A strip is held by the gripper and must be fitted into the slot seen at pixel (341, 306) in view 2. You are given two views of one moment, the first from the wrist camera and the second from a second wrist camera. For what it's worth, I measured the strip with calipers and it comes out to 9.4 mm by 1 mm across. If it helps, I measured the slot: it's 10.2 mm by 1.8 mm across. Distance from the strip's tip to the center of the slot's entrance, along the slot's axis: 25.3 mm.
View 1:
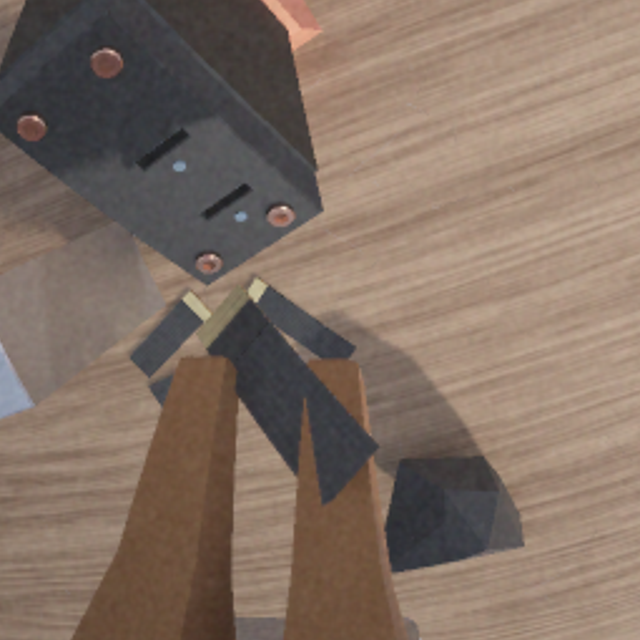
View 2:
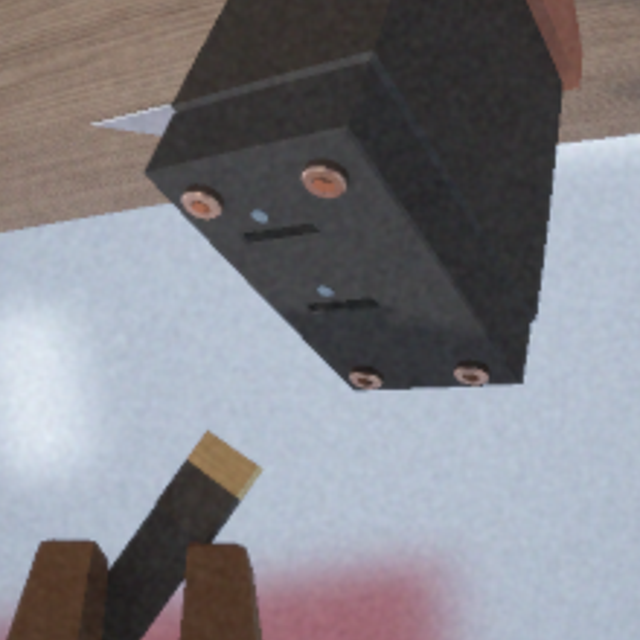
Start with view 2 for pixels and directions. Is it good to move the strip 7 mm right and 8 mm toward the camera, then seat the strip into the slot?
No. That move goes the wrong way. Tilt the strip's tail end 19° right and 17° toward the camera, pivoting on its tip. Move the strip 7 mm right and 8 mm away from the camera. Then guide it straight in.
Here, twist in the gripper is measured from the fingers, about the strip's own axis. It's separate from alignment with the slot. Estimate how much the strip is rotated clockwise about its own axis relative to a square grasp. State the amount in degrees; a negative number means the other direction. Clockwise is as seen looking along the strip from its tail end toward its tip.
-35
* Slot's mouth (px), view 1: (162, 150)
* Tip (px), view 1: (219, 310)
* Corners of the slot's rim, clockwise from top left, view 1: (135, 164), (181, 129), (189, 136), (143, 170)
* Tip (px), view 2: (234, 448)
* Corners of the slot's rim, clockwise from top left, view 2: (305, 305), (372, 299), (378, 307), (312, 312)
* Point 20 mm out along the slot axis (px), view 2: (301, 447)
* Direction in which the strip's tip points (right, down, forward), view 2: [0.56, -0.78, 0.29]
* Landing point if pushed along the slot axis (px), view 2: (295, 258)
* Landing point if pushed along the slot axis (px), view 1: (209, 186)
